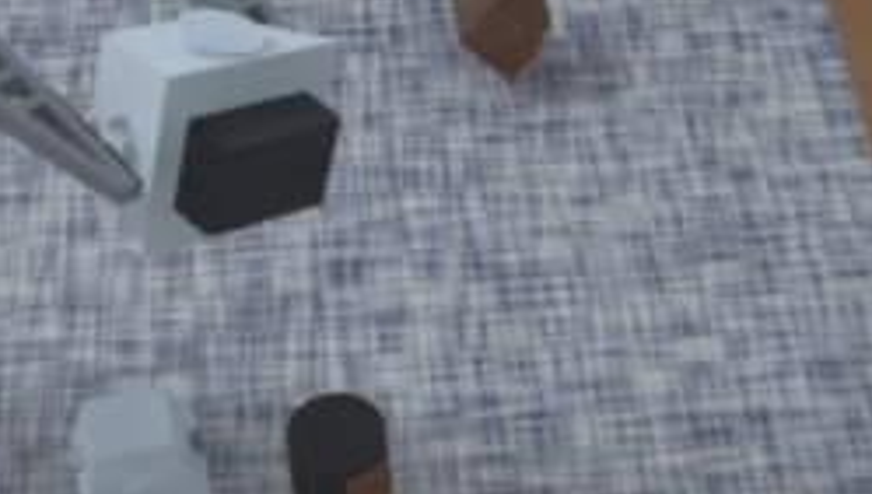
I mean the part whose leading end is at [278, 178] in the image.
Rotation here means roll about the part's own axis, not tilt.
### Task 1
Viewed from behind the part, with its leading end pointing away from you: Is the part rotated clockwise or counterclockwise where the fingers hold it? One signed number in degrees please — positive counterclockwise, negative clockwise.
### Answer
13
